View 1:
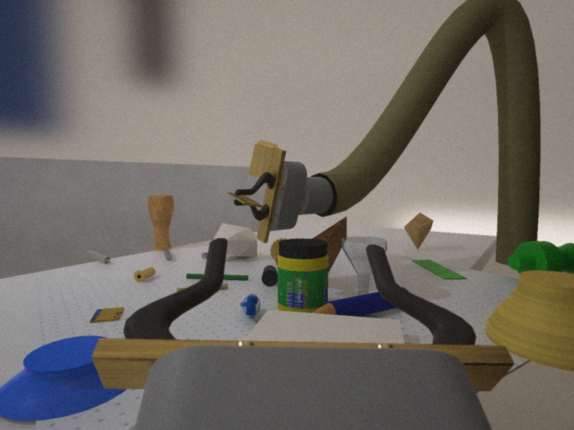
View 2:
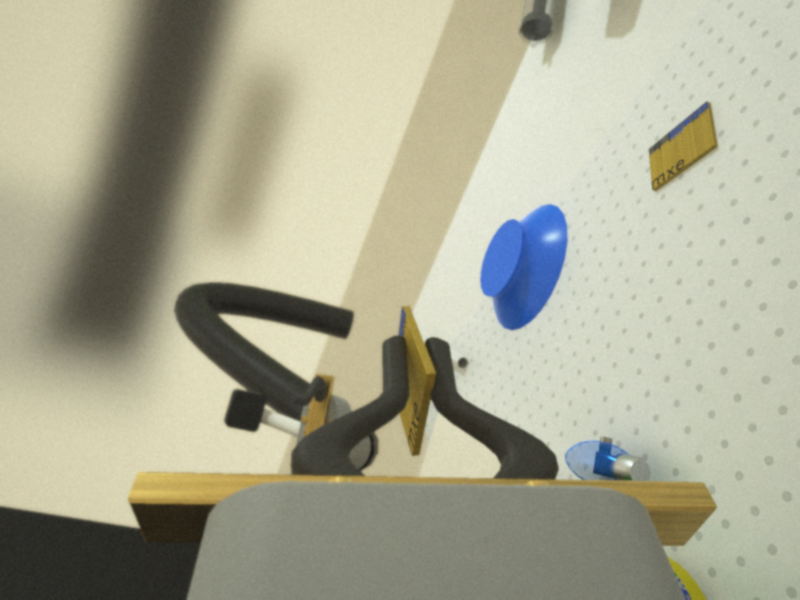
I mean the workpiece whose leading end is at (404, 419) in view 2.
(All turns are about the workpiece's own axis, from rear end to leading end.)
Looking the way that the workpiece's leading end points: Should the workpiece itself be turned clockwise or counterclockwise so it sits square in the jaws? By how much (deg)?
clockwise, 11.5°
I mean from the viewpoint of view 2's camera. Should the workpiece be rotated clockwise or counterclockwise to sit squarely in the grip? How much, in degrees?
clockwise, 11.5°
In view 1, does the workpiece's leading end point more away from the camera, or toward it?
toward
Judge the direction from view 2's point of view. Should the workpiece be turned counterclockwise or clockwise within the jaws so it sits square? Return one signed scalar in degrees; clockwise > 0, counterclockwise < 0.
+11.5
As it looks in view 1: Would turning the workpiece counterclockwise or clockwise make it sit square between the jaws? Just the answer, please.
counterclockwise
